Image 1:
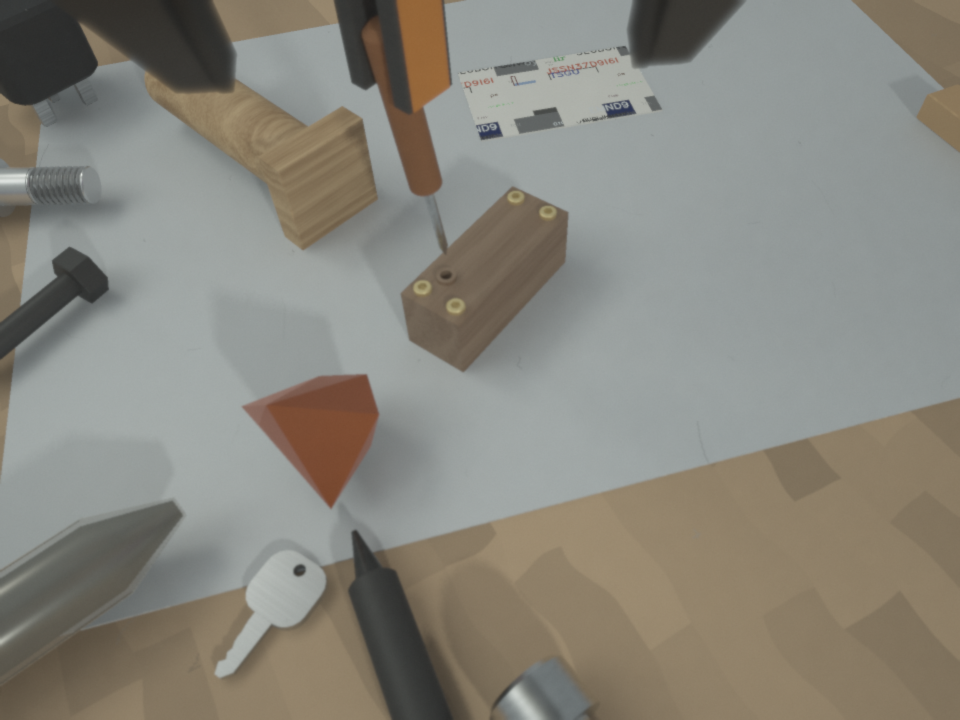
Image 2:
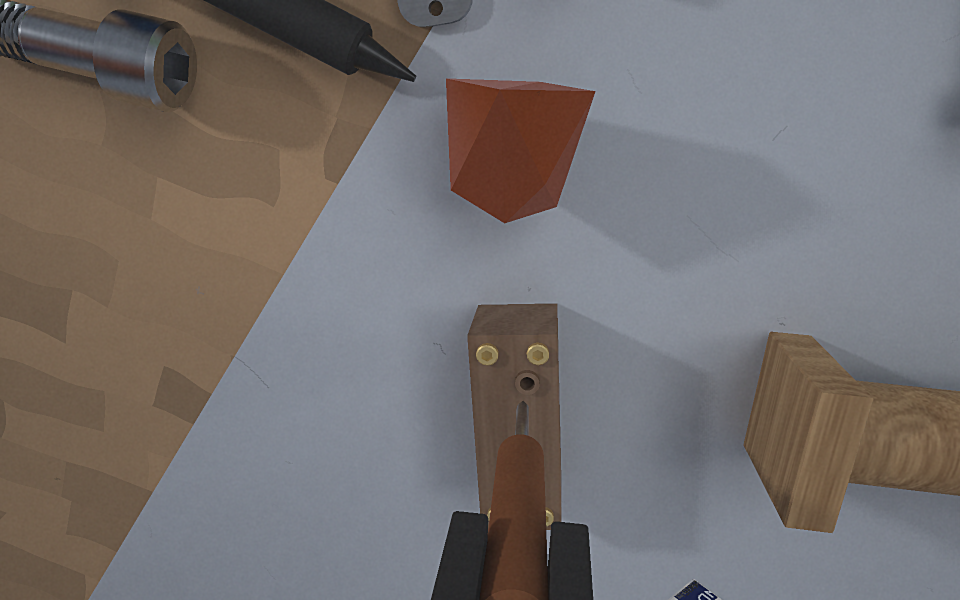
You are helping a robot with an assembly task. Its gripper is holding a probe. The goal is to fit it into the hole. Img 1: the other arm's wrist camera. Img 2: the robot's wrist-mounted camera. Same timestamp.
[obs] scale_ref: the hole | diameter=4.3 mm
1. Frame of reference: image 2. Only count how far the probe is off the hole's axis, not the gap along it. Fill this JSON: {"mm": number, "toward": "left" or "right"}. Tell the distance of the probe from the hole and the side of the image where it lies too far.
{"mm": 0.6, "toward": "left"}

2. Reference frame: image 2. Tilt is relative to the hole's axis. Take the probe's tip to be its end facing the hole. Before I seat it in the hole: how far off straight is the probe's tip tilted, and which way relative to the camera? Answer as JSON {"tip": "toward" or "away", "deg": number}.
{"tip": "away", "deg": 7.2}

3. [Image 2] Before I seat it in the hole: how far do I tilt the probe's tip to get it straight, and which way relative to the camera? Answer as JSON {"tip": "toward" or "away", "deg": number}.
{"tip": "toward", "deg": 7.2}

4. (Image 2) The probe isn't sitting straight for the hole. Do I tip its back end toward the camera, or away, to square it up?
Away
